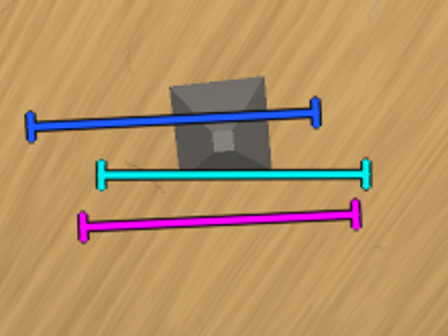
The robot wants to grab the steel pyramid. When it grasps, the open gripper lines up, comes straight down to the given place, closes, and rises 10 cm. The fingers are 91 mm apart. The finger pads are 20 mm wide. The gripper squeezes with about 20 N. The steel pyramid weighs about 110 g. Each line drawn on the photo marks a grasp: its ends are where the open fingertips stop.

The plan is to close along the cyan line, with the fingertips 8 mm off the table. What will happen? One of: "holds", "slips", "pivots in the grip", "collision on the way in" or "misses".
holds
